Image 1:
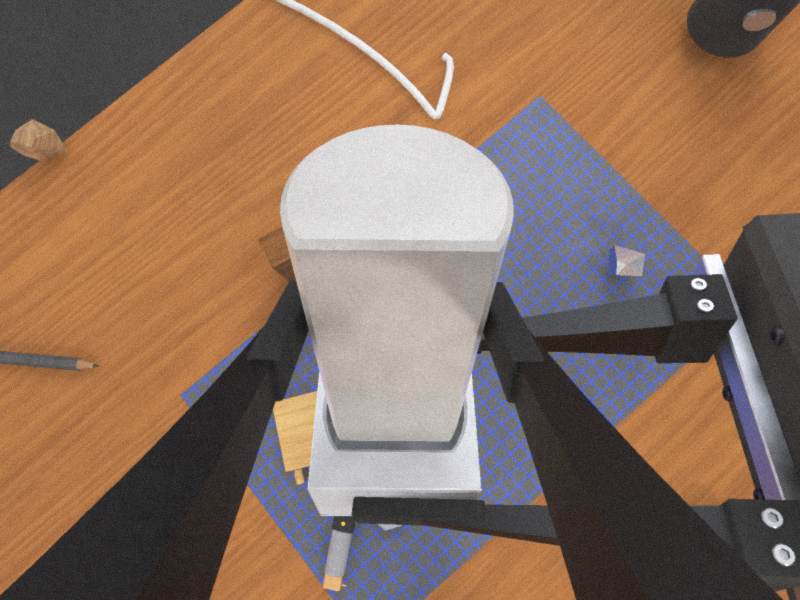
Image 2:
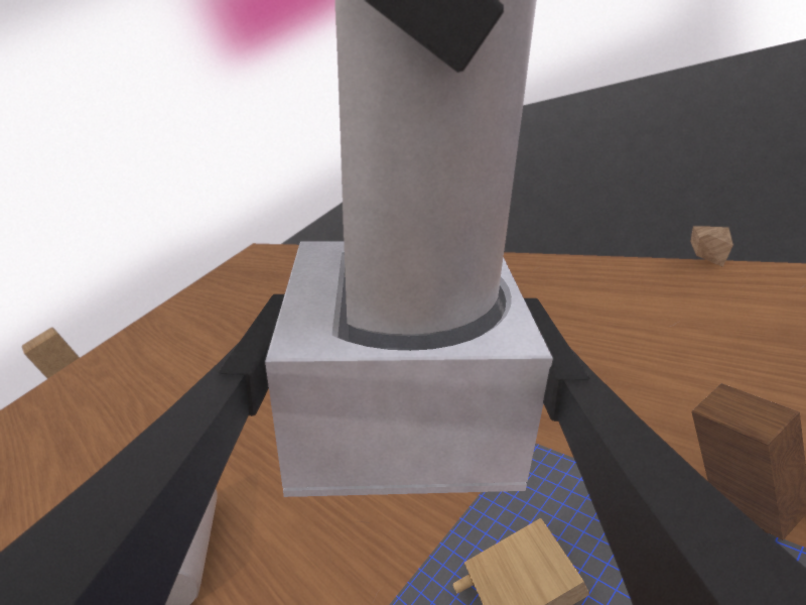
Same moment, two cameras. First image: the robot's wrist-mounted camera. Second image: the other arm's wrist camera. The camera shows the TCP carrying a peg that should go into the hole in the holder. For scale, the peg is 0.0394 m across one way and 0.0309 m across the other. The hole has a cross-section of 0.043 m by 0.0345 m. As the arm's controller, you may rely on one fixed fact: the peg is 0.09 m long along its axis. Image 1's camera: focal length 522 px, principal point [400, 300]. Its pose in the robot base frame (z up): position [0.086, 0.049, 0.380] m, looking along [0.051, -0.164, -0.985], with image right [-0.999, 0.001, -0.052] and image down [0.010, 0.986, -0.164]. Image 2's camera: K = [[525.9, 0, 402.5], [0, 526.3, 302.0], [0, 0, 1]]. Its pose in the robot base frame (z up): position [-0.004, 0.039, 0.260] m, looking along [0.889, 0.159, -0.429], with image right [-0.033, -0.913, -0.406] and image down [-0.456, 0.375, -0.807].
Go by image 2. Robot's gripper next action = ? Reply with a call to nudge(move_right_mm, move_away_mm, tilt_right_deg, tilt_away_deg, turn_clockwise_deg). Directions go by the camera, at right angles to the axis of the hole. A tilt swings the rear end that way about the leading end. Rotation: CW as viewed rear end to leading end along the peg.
nudge(0.0, 0.0, 0, 0, 0)
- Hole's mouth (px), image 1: [395, 407]
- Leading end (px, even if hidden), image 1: [395, 406]
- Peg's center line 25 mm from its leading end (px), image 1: [395, 370]
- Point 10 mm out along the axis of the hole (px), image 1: [395, 393]
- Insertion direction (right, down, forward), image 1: [-0.01, 0.57, 0.82]
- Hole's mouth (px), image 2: [403, 288]
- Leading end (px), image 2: [403, 286]
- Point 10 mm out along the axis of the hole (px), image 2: [405, 244]
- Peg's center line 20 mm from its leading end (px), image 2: [406, 195]
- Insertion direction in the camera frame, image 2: [-0.02, 0.86, 0.51]
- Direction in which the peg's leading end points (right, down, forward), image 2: [-0.02, 0.86, 0.51]
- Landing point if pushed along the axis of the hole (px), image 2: [403, 288]
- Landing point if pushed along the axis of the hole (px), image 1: [395, 407]
